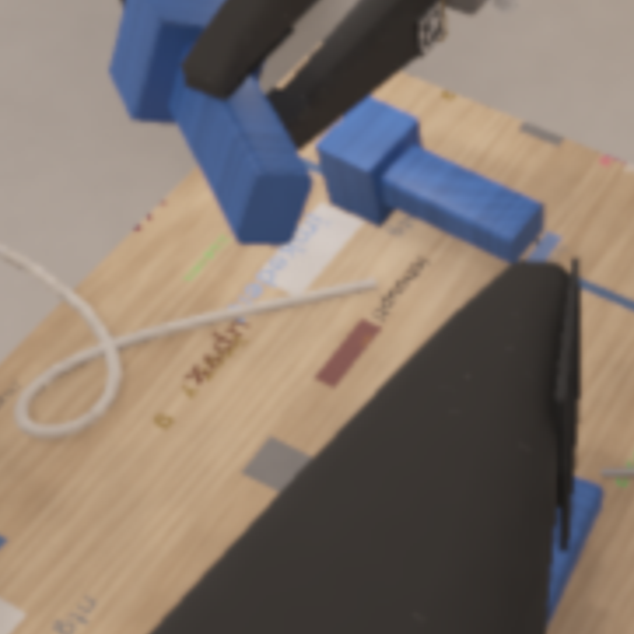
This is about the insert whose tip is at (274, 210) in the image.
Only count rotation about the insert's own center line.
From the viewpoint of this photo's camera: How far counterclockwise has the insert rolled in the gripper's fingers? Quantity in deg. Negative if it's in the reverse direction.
-29

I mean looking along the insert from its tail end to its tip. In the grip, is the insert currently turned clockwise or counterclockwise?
Counterclockwise
